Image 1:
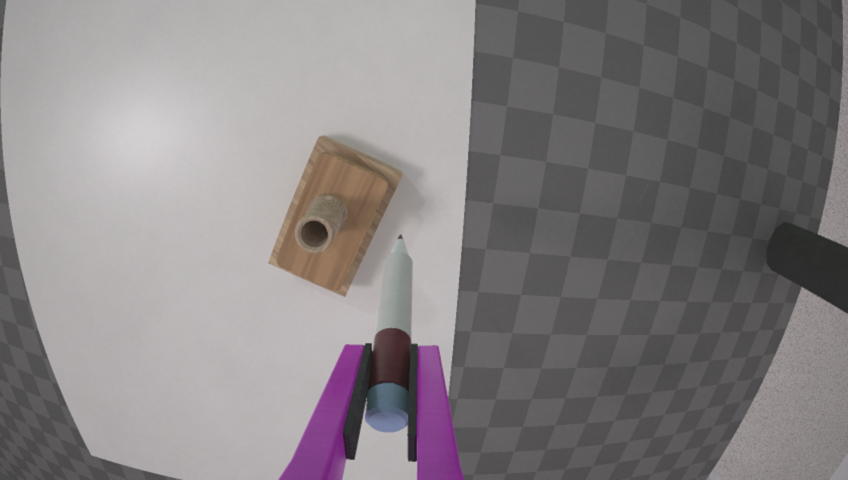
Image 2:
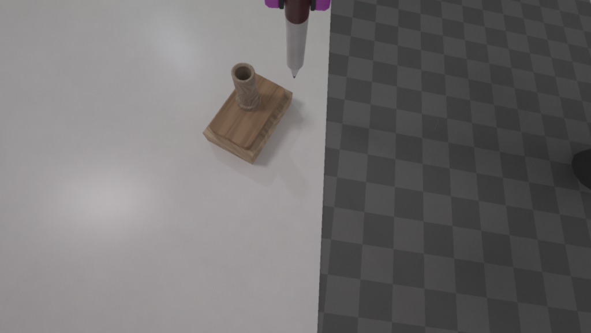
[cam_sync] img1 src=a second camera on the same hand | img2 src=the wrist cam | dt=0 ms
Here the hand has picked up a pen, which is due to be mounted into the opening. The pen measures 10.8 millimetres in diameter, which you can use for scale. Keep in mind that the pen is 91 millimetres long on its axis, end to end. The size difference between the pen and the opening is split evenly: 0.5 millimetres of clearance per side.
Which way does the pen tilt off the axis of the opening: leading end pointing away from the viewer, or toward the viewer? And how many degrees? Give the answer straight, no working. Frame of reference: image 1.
13° toward

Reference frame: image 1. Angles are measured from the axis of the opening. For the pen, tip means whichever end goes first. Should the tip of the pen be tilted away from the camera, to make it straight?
Yes

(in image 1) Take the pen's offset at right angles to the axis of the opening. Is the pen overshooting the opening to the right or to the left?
right

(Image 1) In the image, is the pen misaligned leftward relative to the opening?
No

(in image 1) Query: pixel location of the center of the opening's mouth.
[313, 234]

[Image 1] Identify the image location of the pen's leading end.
[400, 235]

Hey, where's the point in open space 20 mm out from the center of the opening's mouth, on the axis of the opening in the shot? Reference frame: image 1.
[304, 250]

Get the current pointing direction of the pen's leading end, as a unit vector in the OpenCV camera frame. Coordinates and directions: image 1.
[0.00, -0.49, 0.87]

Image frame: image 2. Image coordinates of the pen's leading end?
[294, 77]

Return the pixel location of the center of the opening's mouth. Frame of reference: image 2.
[242, 72]

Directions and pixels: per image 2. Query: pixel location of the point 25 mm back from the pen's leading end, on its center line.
[295, 58]

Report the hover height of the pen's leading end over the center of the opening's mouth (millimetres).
0

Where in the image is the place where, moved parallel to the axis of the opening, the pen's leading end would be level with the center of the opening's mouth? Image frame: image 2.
[294, 77]

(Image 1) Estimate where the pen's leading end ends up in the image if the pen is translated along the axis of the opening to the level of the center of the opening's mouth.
[400, 235]

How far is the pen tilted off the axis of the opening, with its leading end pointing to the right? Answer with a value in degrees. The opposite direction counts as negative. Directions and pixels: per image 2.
4

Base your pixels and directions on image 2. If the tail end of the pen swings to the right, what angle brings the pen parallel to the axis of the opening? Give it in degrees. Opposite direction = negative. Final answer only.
4

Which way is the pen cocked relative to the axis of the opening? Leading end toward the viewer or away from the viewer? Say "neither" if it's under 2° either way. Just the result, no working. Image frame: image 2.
Away
